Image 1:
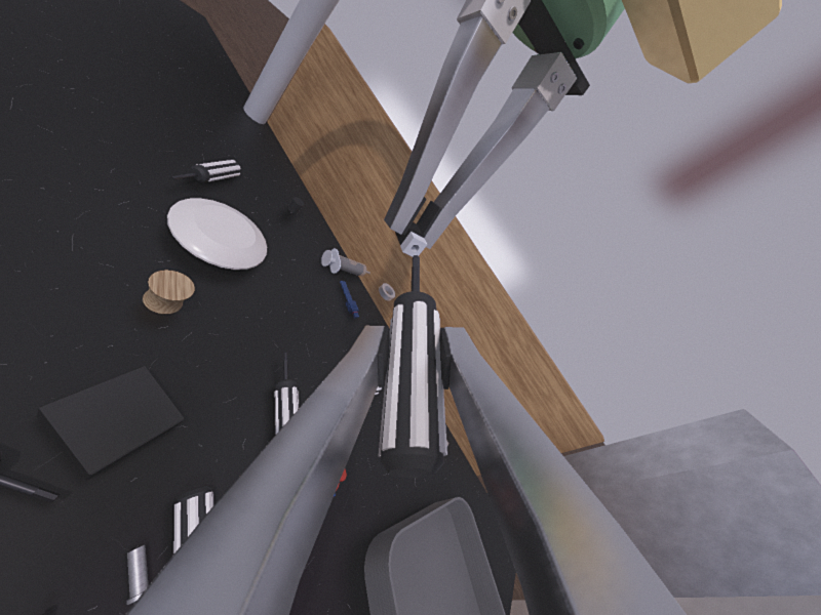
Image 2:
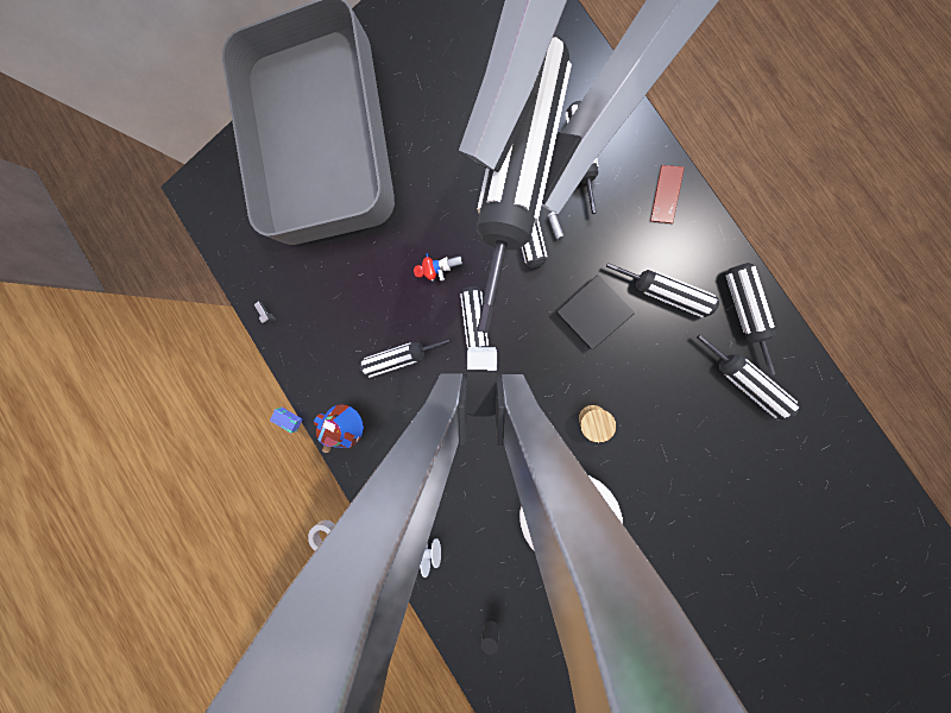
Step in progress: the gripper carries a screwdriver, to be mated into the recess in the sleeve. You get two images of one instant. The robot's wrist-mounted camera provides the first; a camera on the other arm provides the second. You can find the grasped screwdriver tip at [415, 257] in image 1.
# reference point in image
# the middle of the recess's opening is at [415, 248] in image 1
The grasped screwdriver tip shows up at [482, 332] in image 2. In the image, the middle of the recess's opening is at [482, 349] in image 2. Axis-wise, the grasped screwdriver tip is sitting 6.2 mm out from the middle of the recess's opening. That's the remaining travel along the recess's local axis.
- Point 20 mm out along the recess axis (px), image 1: [424, 269]
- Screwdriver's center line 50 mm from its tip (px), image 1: [414, 328]
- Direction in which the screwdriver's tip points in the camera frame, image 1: [0.02, -0.75, 0.67]
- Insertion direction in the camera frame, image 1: [-0.25, -0.70, 0.66]
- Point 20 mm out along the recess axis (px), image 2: [482, 293]
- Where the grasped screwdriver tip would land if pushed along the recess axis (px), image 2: [482, 348]
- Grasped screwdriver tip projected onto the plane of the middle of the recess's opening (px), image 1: [413, 251]

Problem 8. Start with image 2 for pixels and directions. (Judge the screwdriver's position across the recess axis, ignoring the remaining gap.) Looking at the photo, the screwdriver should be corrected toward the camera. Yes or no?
Yes

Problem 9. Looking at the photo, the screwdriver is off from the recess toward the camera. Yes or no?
No

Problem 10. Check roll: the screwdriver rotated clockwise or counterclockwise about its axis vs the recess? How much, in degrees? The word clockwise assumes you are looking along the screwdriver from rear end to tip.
Can't tell exactly from this view: somewhere between 1° clockwise and 33° counterclockwise. A closer look or another angle would help.

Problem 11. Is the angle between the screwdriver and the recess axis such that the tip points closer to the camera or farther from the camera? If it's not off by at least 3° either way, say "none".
Closer

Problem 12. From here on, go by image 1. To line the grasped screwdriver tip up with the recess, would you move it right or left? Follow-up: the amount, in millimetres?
Right, 1.7 mm

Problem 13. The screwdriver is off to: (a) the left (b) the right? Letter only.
a
